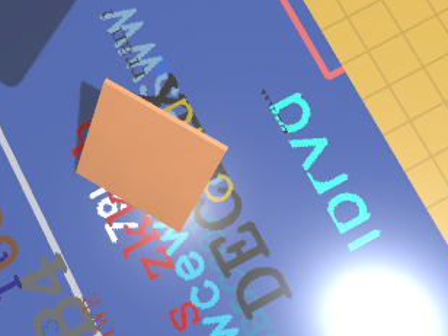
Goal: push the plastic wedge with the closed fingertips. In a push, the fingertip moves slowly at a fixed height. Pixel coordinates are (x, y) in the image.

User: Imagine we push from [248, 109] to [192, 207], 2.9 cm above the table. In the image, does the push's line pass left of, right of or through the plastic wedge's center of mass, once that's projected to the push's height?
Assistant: Right of it

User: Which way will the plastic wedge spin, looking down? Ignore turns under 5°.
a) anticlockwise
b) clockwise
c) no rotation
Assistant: b
